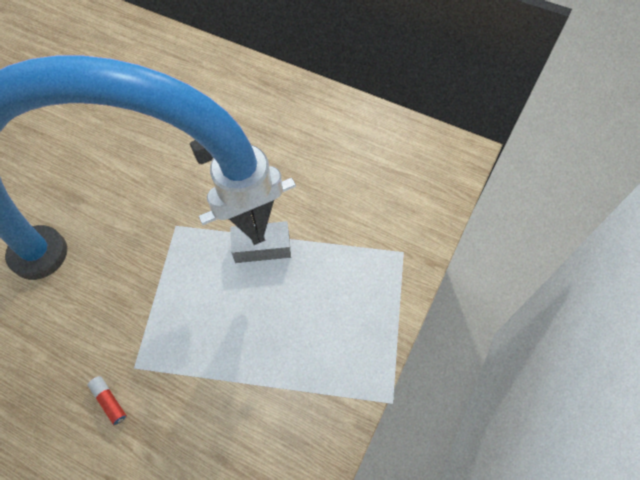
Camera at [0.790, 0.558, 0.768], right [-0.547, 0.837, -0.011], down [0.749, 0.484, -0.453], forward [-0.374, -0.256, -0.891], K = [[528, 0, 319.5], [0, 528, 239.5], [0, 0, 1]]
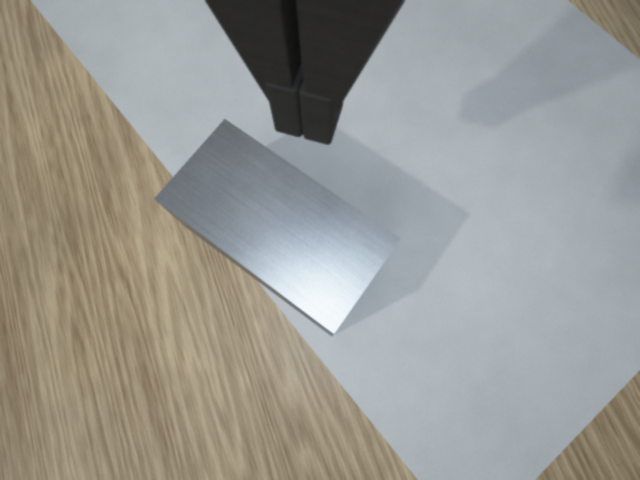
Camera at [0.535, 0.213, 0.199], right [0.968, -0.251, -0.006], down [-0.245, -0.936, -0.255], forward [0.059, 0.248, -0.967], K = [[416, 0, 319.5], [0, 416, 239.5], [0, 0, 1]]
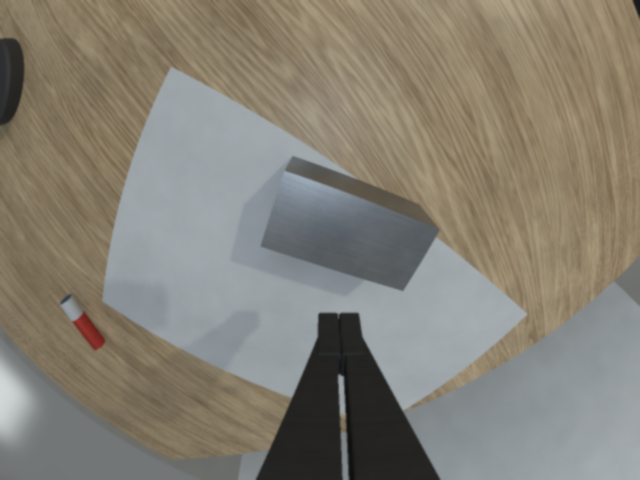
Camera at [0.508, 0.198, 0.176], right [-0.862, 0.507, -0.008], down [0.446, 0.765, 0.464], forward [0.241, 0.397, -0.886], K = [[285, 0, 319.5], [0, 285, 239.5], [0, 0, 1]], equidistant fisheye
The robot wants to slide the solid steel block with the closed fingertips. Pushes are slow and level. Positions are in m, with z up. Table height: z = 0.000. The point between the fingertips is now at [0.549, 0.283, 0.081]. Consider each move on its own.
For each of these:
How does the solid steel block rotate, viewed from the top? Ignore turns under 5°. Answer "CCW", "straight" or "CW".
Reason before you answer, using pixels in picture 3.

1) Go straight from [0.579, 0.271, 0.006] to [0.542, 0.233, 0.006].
Center of mass: [348, 222]
Path: [287, 251] to [303, 180]
Looking along the push, its line passes 0.032 m left of the center of mass.
Pushing on the left turns it clockwise.
Answer: CW

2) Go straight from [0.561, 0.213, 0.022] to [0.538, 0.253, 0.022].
Center of mass: [348, 222]
Path: [254, 174] to [325, 211]
The line of the push goes through the center of mass.
That leaves almost no lever to turn it.
Answer: straight

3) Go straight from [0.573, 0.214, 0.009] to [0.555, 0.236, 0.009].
Center of mass: [348, 222]
Path: [244, 181] to [288, 195]
The line of the push goes through the center of mass.
That leaves almost no lever to turn it.
Answer: straight
